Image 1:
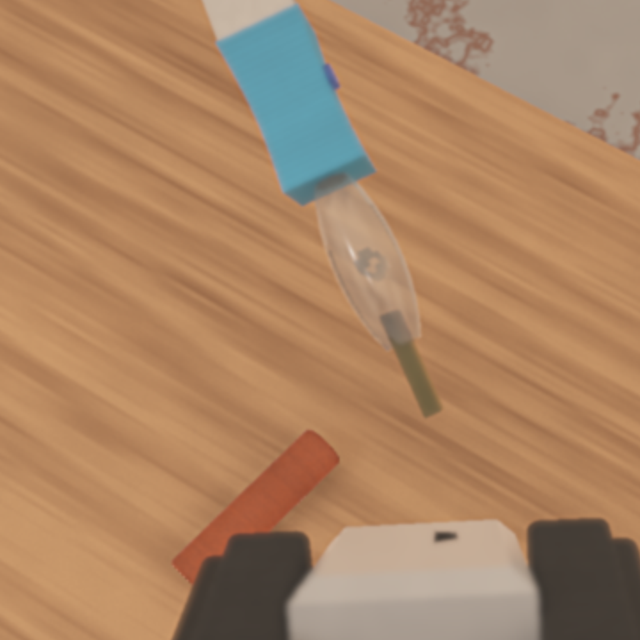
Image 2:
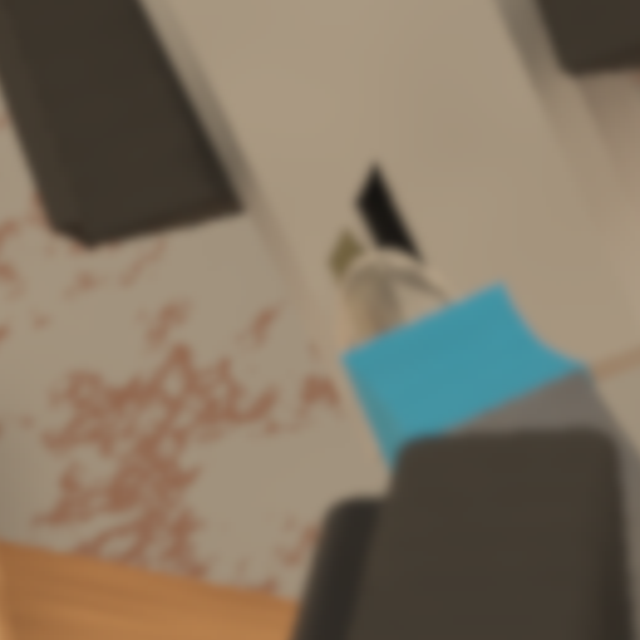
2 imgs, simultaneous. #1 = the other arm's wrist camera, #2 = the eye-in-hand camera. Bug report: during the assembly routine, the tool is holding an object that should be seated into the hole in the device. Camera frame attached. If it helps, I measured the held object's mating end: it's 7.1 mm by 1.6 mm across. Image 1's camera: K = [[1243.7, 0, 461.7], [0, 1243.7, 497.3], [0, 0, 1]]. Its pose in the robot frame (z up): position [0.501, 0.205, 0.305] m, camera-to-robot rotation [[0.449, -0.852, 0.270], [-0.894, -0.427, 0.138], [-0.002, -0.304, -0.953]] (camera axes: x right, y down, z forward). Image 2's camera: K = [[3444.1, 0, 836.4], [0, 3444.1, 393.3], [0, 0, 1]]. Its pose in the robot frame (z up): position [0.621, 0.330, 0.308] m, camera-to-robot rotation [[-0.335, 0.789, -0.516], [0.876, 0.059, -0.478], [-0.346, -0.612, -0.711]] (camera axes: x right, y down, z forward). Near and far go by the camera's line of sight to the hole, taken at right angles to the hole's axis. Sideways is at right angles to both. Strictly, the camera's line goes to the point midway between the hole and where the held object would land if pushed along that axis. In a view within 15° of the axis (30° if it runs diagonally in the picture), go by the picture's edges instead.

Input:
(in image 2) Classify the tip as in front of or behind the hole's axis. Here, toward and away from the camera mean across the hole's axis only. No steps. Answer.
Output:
in front

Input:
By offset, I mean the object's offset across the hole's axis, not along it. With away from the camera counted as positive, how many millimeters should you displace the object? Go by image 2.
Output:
1.3 mm

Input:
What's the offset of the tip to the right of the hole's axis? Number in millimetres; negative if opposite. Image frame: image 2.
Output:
-0.6

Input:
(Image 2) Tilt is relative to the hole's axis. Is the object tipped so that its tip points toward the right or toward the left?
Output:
Its tip points toward the left.

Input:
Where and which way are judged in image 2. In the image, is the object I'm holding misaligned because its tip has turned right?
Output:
No

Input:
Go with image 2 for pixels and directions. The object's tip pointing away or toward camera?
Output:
away

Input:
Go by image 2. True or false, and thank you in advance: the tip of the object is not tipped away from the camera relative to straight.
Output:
False
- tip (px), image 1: [435, 413]
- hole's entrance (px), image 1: [445, 536]
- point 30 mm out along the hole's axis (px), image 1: [428, 212]
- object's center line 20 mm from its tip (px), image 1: [345, 211]
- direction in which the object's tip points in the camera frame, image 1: [0.41, 0.91, 0.09]
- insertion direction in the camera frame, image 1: [0.05, 0.99, 0.10]
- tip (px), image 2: [356, 295]
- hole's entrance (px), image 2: [390, 234]
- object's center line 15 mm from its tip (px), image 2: [424, 374]
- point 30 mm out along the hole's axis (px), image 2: [307, 479]
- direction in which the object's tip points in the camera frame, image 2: [-0.33, -0.27, 0.90]
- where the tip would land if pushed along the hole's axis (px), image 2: [386, 210]
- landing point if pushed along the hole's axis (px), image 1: [441, 538]

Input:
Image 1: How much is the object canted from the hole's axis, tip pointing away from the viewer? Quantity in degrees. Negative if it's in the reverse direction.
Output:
-1
